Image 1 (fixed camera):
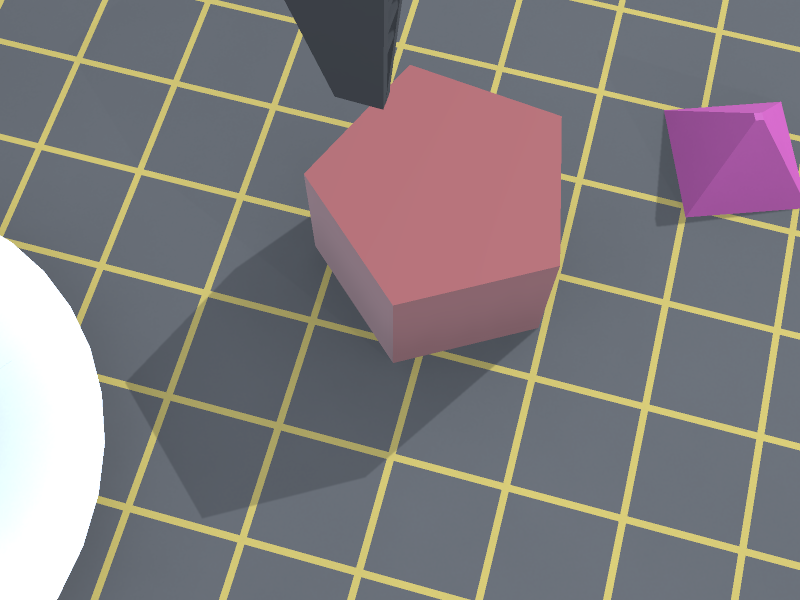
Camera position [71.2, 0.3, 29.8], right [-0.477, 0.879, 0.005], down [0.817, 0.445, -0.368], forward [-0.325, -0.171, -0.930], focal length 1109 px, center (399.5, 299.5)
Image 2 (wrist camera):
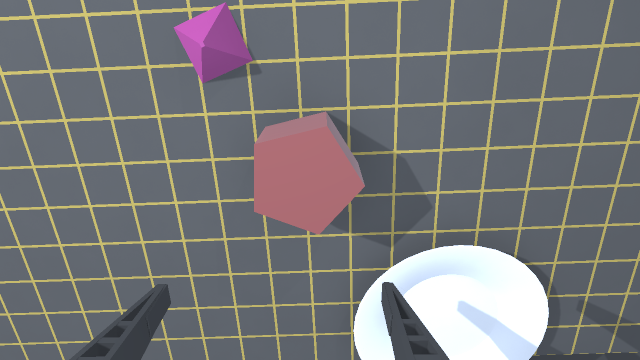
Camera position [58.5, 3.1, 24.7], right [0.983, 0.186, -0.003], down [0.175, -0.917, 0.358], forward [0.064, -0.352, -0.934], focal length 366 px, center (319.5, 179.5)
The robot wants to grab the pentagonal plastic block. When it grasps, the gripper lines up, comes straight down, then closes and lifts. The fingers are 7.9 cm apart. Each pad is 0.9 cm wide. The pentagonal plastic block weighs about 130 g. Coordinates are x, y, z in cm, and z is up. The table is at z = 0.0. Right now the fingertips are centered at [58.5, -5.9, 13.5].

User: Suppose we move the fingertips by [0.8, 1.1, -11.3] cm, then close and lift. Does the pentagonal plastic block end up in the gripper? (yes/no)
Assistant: yes
